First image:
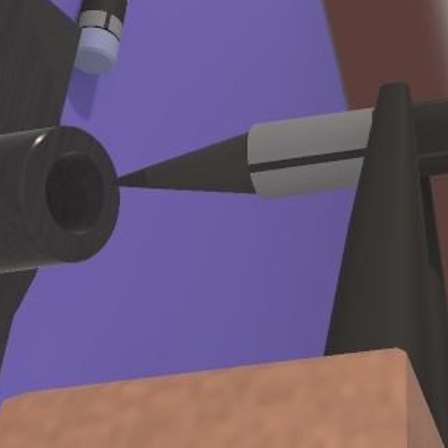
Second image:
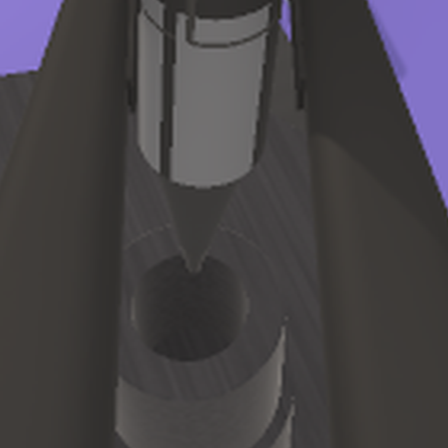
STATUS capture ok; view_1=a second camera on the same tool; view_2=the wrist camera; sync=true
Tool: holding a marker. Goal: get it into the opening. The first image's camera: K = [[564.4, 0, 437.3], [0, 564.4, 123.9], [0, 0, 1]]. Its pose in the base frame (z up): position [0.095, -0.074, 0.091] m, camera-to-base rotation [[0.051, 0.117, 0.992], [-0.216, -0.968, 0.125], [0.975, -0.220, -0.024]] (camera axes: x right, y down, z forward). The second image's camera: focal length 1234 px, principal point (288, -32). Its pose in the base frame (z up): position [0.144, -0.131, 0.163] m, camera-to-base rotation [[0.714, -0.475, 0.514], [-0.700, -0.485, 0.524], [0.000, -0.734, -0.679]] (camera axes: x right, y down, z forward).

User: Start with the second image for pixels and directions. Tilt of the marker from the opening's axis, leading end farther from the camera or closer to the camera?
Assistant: Closer
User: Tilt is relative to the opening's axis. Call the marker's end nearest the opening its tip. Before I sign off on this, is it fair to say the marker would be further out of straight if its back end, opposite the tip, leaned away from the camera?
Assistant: Yes
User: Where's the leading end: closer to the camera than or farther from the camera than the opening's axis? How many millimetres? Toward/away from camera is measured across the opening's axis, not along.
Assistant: Farther, 2.0 mm
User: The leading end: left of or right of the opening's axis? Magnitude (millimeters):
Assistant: Right, 0.7 mm
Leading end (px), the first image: (114, 182)
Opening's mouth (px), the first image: (77, 192)
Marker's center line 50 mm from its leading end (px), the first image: (376, 145)
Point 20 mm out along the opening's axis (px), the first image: (180, 177)
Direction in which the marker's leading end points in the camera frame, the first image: [-0.99, 0.14, -0.02]
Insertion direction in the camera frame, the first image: [-0.99, 0.14, 0.06]
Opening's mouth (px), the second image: (189, 305)
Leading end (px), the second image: (193, 268)
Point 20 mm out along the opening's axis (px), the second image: (185, 226)
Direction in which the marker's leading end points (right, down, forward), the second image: [-0.09, 0.72, 0.69]
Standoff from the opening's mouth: 6.1 mm
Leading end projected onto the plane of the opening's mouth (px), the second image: (194, 291)
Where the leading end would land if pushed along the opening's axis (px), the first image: (84, 186)
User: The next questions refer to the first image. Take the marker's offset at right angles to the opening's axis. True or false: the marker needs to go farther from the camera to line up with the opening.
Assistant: False
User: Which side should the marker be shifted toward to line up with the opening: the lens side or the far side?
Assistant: the lens side
